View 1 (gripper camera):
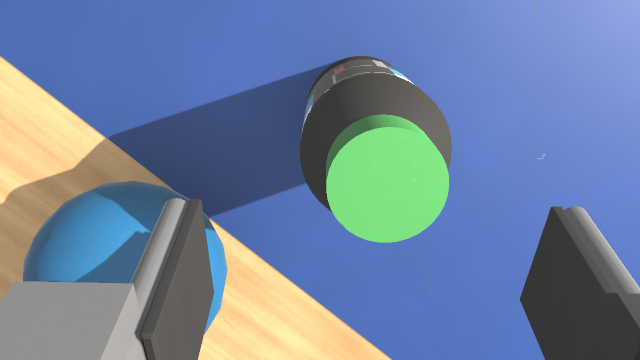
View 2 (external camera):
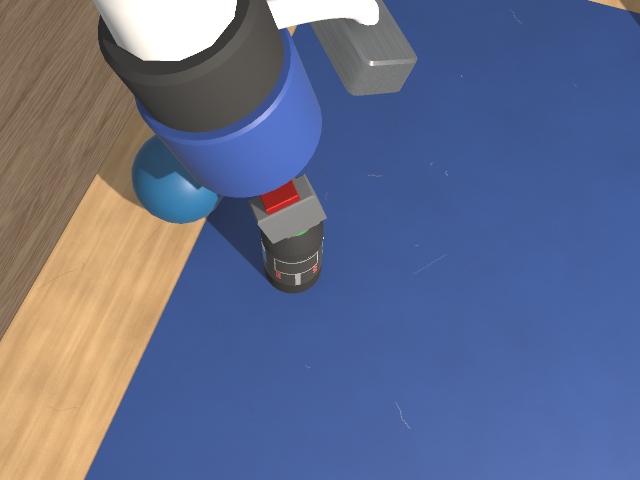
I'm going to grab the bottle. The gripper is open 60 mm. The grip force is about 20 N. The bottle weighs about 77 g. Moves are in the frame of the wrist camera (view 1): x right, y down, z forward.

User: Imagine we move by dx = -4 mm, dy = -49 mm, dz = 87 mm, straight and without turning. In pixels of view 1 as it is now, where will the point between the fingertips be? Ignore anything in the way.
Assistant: [334, 78]

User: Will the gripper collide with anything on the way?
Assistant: Yes
